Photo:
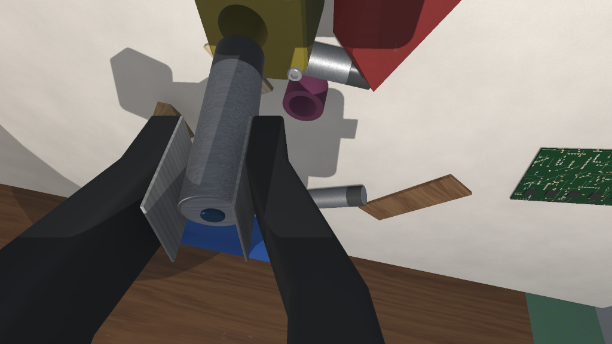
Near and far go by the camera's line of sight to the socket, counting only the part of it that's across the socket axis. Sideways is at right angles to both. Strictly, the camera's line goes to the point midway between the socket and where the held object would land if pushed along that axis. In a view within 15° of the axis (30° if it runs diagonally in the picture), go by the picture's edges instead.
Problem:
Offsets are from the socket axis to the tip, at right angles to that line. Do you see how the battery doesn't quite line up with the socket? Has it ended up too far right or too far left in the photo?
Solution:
It's ended up too far right.
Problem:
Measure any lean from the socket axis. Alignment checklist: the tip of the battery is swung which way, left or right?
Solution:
left
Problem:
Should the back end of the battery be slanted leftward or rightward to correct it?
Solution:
It should be slanted leftward.
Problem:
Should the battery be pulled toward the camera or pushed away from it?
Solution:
pulled
